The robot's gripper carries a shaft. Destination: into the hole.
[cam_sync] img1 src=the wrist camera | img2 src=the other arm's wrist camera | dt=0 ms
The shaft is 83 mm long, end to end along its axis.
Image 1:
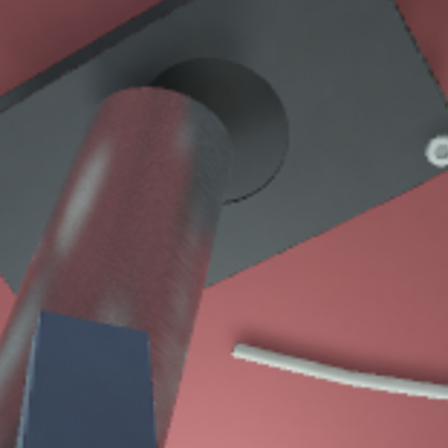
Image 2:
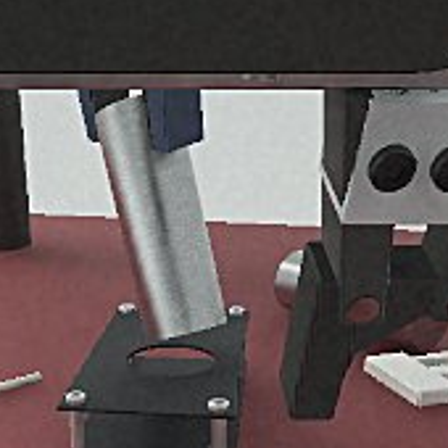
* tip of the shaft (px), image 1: [158, 146]
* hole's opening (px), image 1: [210, 133]
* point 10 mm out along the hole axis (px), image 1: [205, 151]
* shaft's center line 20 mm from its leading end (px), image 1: [136, 216]
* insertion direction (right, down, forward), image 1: [0.17, -0.34, 0.92]
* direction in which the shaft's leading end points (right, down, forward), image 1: [0.24, -0.65, 0.72]
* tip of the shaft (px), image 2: [186, 331]
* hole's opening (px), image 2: [170, 359]
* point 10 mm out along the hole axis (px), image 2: [171, 333]
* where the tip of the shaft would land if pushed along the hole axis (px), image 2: [186, 351]
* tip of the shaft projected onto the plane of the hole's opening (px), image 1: [164, 132]
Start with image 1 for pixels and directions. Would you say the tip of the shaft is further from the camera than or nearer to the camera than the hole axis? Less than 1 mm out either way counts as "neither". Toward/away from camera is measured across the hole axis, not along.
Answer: further
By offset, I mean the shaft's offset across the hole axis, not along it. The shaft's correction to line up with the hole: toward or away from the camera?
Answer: Toward
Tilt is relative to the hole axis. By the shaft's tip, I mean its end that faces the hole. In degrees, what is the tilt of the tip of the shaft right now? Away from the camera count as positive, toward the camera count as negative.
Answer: -22°
